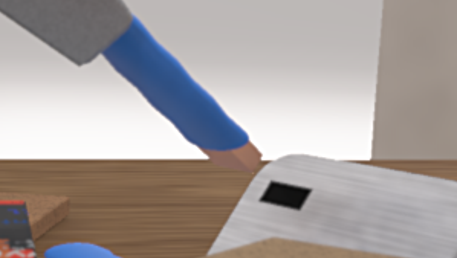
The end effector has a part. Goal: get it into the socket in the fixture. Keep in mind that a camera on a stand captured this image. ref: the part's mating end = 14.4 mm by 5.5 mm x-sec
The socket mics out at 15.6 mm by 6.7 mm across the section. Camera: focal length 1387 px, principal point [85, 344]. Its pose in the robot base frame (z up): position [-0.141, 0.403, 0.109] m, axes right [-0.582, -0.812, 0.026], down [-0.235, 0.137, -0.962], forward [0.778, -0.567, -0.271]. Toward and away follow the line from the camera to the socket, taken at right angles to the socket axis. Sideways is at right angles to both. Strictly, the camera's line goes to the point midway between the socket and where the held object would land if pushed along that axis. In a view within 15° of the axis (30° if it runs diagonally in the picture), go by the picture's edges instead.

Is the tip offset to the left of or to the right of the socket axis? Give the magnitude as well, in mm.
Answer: left, 2.1 mm
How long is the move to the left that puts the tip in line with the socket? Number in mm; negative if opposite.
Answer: -2.1
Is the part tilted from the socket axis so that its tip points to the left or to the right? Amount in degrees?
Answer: 0°
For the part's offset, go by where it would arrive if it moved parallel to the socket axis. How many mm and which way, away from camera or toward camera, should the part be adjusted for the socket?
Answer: 4.9 mm toward the camera.
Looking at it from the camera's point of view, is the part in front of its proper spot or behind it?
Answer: behind
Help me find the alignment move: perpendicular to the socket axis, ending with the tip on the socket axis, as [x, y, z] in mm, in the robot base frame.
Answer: [-5.3, 0.0, 0.0]
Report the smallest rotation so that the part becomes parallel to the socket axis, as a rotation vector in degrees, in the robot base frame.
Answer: [0, 0, 0]
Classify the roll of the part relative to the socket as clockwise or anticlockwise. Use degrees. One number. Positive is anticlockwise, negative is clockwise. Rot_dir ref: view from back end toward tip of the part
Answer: 0
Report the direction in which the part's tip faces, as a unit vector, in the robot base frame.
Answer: [0.00, -0.79, -0.62]
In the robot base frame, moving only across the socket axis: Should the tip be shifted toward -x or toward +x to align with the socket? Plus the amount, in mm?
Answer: -x, 5.3 mm
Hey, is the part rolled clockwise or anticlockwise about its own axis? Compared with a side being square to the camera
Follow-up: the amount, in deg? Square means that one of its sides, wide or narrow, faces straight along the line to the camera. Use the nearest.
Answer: anticlockwise, 22°
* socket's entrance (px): [285, 195]
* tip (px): [239, 160]
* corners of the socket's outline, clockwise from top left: [271, 180], [313, 189], [300, 210], [258, 201]
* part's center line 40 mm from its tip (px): [145, 65]
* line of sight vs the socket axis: 50°
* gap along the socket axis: 14.6 mm
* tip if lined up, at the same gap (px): [254, 163]
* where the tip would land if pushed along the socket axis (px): [270, 192]
